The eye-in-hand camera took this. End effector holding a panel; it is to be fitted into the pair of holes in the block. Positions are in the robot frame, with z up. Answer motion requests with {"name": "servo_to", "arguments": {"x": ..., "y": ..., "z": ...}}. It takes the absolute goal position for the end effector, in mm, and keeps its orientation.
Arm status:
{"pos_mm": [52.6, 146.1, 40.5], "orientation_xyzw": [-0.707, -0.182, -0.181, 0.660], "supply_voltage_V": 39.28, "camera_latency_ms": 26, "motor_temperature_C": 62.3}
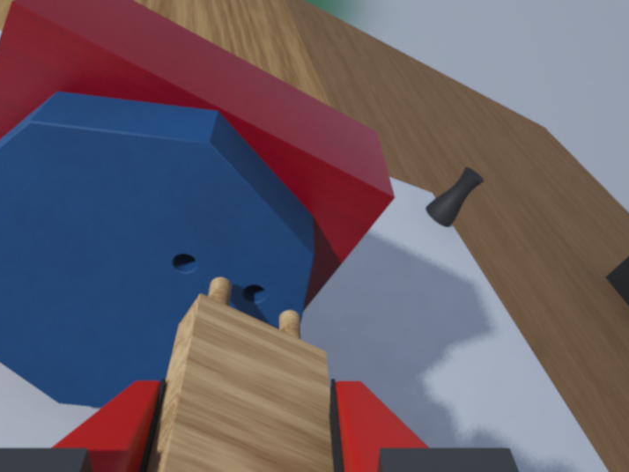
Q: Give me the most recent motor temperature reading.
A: 62.3 C

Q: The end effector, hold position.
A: {"name": "servo_to", "arguments": {"x": 52.6, "y": 146.1, "z": 40.5}}
